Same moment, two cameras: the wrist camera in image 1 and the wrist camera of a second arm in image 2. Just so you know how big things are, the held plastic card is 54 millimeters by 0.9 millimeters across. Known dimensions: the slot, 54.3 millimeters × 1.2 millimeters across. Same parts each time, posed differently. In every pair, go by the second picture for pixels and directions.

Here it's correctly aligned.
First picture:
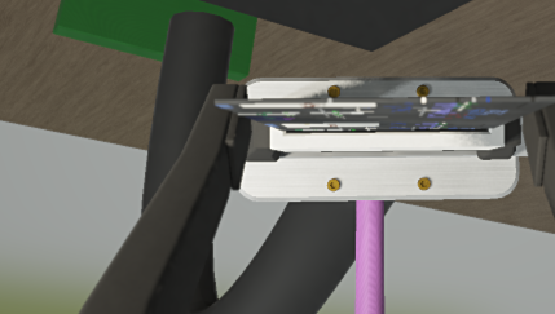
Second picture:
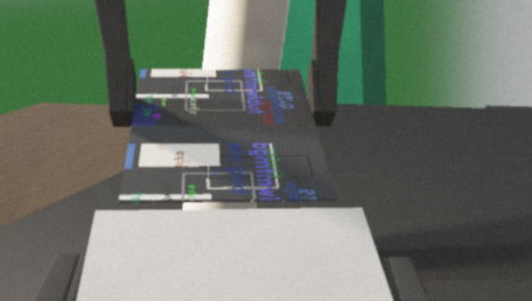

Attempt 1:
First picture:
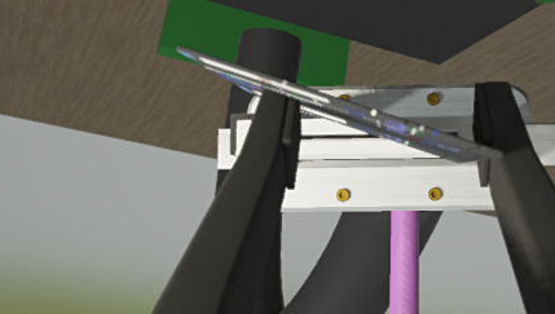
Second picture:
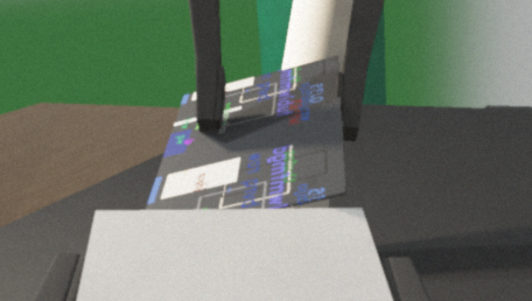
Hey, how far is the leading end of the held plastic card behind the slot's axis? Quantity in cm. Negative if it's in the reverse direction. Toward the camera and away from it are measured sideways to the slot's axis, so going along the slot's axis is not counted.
0.17
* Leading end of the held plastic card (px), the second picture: (238, 218)
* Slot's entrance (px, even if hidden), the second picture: (230, 225)
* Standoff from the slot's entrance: 0.57 cm
